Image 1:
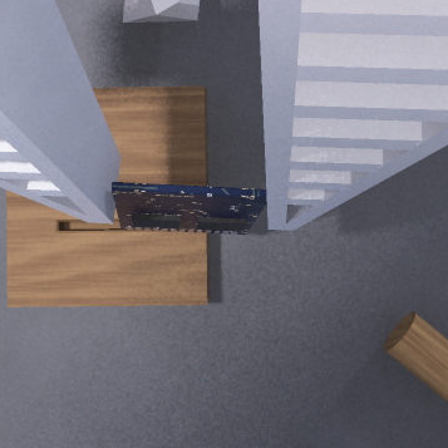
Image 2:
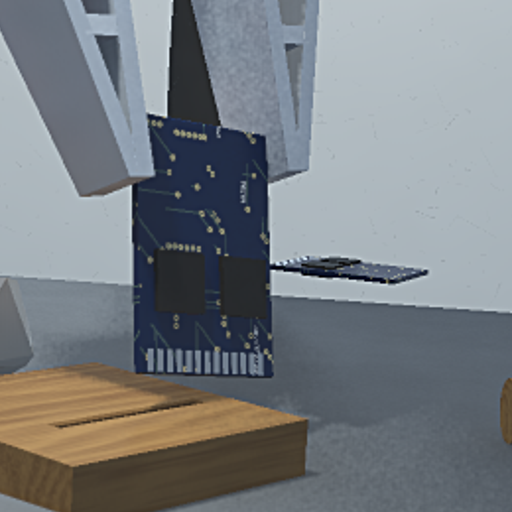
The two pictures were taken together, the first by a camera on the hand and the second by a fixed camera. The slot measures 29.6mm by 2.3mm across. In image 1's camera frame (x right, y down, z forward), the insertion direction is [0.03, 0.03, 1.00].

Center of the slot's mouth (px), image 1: [119, 225]
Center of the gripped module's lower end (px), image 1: [184, 228]
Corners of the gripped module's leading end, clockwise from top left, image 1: [121, 222], [246, 228], [245, 234], [121, 229]
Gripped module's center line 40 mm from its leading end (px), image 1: [191, 192]
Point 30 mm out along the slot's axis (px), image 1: [91, 237]
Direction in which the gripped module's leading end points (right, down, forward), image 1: [-0.11, 0.27, 0.96]
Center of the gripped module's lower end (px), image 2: [206, 376]
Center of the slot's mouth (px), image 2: [129, 412]
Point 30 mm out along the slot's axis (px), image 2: [138, 223]
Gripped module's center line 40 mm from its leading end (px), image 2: [201, 137]
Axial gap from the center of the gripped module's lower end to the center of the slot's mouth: 4.2 mm
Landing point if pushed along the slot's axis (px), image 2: [205, 400]
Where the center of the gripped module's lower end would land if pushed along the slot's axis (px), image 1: [186, 227]
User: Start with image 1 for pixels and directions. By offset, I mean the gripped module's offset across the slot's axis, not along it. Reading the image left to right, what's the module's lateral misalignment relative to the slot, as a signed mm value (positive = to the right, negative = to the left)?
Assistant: +16.0 mm
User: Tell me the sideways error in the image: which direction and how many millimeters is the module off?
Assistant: Right, 16.0 mm
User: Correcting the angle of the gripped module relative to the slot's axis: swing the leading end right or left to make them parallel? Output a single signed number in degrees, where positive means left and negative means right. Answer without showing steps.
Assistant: -7.8
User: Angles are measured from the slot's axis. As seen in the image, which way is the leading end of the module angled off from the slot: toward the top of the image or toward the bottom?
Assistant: bottom
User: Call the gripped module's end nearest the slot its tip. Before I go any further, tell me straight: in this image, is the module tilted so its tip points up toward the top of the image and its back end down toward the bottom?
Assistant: No
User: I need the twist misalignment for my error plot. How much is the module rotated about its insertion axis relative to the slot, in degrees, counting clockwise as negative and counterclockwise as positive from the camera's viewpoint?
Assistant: -3.0°
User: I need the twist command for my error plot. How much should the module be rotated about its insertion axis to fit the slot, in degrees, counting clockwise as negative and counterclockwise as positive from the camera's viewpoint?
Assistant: 3.0°
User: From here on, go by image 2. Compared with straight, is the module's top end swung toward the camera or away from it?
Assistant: The top end is swung away from the camera.
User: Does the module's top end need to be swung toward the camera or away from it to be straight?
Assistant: The top end needs to be swung toward the camera.
